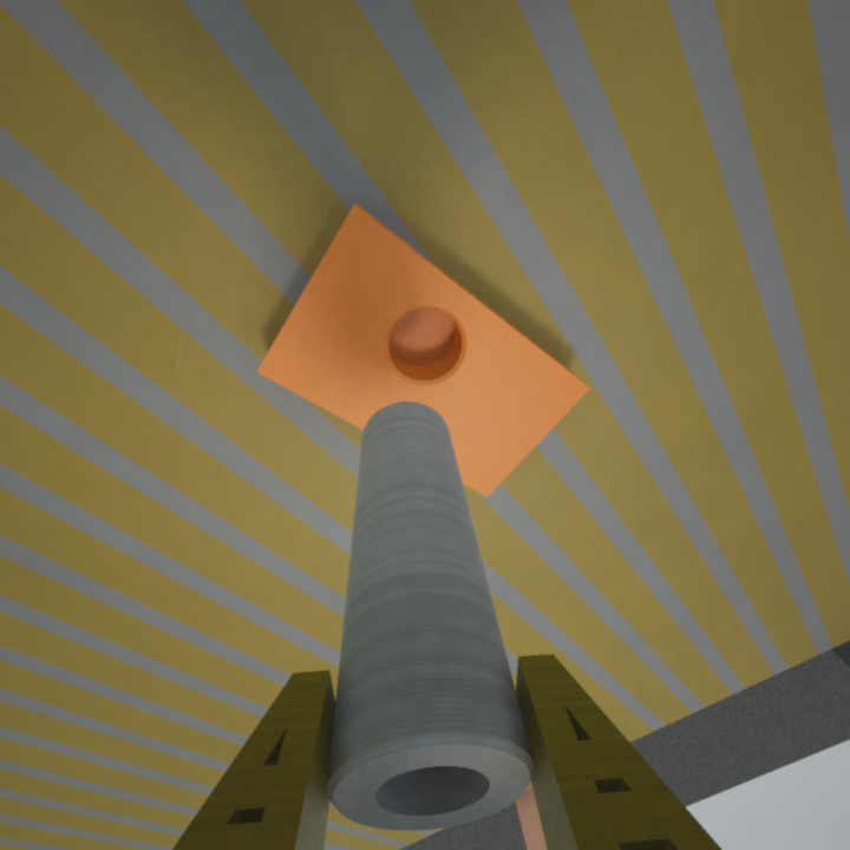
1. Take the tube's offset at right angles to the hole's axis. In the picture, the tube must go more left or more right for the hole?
More right
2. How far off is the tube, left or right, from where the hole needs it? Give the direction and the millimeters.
11.9 mm left
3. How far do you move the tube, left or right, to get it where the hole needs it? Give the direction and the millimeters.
11.9 mm right
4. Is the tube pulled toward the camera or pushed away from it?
pushed
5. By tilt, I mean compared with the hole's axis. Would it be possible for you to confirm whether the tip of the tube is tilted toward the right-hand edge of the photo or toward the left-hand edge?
It is tilted toward the right-hand edge.
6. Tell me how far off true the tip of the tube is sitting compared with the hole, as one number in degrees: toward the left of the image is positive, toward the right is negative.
-2°
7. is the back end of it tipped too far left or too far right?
left
